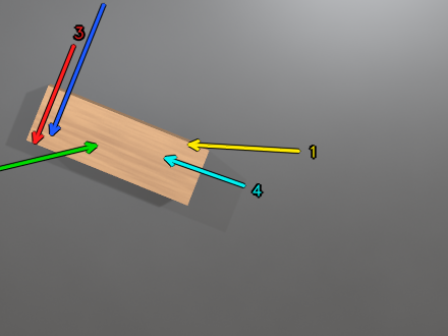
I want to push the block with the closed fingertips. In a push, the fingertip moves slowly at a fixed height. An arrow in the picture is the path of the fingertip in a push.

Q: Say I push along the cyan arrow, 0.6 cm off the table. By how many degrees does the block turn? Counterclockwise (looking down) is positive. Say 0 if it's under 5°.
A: 0
